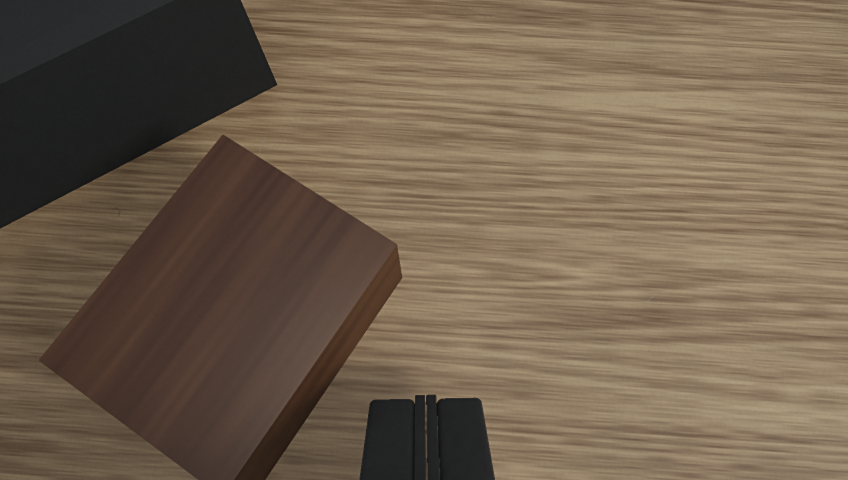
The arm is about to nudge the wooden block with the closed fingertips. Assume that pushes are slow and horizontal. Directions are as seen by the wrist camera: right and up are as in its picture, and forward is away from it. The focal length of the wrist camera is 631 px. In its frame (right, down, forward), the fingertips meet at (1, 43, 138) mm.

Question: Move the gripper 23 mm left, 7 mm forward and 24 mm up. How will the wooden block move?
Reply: It slides, and turns counterclockwise by about 20° (seen from above).
